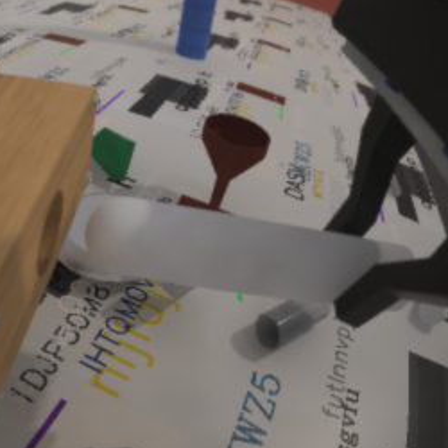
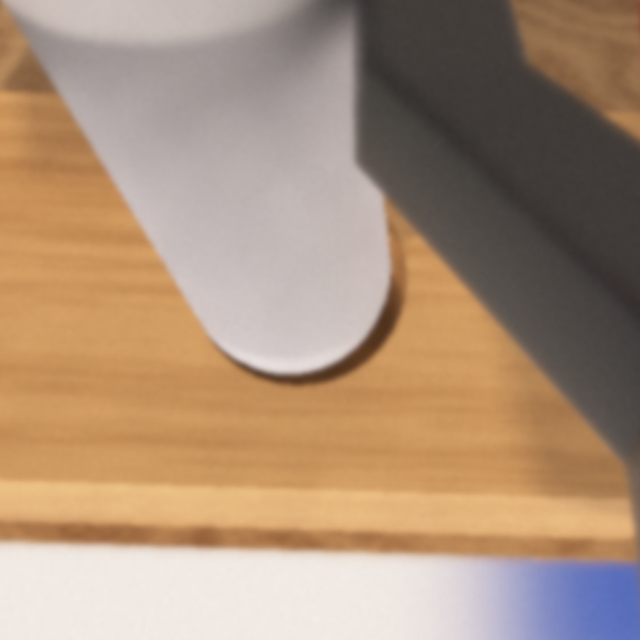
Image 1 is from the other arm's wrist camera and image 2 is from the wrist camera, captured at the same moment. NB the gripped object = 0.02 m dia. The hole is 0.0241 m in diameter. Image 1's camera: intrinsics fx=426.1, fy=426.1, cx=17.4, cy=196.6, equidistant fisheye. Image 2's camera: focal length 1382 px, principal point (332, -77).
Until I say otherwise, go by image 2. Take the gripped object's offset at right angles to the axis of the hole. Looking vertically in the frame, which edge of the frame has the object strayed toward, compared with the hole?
The bottom edge
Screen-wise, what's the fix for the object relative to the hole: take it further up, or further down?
Take it further up on the screen.
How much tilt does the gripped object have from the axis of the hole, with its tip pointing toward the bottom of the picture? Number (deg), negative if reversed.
1
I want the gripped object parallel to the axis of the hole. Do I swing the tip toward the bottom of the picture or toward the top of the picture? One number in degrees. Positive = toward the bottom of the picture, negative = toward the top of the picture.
-1
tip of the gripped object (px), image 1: (86, 229)
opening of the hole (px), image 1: (50, 233)
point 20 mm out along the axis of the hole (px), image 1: (124, 251)
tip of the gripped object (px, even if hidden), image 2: (297, 292)
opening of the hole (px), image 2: (299, 274)
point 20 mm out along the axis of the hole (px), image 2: (300, 221)
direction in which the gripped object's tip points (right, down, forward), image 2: [0.07, 0.50, 0.87]
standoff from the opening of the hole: 9.2 mm
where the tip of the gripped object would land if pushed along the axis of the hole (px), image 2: (297, 313)
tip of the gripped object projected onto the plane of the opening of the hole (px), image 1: (51, 221)
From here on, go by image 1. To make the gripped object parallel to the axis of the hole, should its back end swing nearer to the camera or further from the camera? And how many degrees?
nearer, 4 degrees
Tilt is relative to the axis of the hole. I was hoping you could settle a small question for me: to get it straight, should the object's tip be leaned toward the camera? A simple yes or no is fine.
No
